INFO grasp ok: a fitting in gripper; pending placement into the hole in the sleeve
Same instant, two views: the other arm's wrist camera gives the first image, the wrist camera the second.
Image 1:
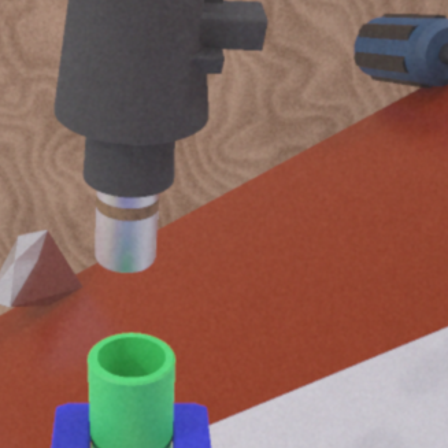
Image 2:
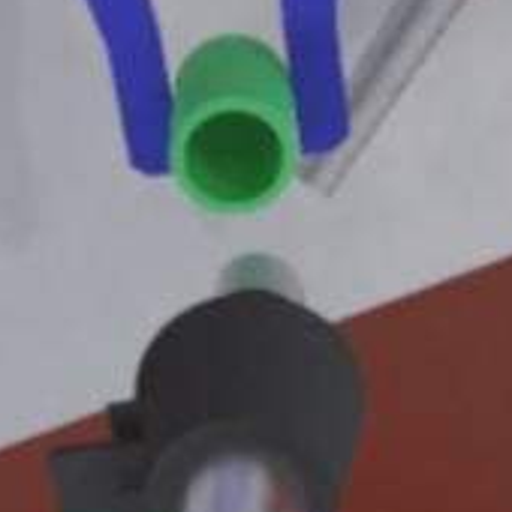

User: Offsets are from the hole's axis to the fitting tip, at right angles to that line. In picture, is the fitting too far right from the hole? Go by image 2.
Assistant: Yes
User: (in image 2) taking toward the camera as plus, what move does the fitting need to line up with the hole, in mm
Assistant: +11.6 mm
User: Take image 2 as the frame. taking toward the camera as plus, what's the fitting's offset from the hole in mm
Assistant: -11.6 mm
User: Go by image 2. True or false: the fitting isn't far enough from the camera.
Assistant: False
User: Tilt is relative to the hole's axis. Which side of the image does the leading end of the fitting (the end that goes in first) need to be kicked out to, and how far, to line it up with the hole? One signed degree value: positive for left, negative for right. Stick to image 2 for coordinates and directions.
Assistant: 3°
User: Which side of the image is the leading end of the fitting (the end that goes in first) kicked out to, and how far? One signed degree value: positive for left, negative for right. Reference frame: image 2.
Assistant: -3°
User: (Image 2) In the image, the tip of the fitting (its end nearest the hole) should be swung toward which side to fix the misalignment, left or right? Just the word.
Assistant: left
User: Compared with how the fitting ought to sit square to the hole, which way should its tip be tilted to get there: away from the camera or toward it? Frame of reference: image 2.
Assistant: Toward it
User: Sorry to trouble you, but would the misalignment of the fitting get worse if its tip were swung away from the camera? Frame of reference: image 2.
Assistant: Yes
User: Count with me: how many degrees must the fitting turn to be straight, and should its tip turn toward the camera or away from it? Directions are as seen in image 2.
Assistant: 2 degrees, toward the camera.
